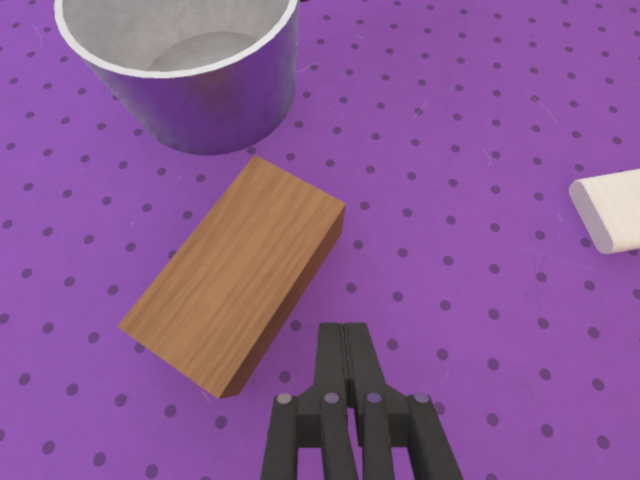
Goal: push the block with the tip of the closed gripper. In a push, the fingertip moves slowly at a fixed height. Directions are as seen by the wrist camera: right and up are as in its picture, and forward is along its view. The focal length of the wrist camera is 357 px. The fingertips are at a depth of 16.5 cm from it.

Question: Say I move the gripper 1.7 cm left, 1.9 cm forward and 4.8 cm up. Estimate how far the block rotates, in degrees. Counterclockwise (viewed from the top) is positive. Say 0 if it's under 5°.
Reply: 25

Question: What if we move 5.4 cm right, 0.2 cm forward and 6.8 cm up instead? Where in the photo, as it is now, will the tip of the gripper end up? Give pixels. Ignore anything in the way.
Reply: [458, 189]

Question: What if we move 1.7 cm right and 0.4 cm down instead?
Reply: [380, 345]

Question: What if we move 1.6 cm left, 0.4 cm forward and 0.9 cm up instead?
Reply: [308, 313]
